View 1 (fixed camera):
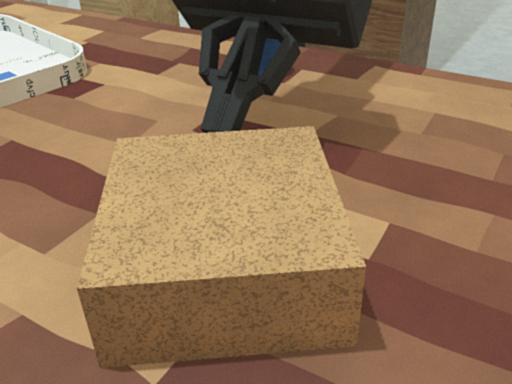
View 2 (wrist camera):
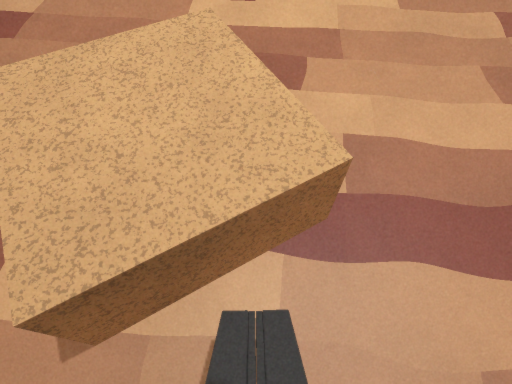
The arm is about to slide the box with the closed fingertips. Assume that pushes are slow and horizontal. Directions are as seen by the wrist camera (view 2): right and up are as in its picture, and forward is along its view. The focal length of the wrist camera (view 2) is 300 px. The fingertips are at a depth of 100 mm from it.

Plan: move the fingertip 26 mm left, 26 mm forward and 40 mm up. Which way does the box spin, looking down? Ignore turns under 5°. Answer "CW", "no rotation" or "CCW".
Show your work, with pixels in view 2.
The push goes from [255, 327] to [192, 203].
In view 2, it goes mostly up.
The center of mass is at [162, 148]. Projected to the push's height, it's at [158, 140].
The push's line passes through the center of mass.
Pushing up, through the center of mass, slides it with almost no turn.
Answer: no rotation
